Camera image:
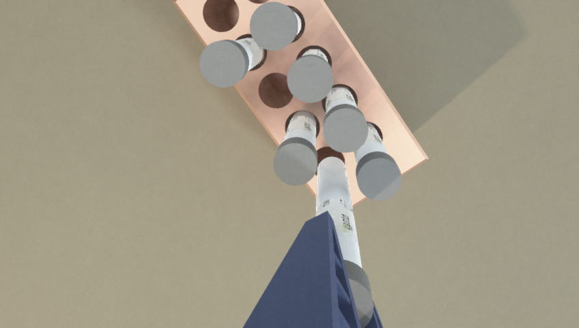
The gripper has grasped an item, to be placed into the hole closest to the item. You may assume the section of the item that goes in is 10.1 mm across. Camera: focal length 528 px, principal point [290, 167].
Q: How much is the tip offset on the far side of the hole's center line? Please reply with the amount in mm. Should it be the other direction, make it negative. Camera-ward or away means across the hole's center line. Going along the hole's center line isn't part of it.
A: -0.5
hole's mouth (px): [327, 163]
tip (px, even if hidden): [331, 169]
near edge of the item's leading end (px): [331, 157]
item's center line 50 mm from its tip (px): [335, 221]
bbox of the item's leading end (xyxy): [318, 157, 344, 182]
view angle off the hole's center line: 15.1°
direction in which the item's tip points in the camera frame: [0.06, -0.27, 0.96]
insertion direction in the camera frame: [0.06, -0.27, 0.96]
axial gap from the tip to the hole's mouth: 10.9 mm
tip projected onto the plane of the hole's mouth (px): [331, 161]
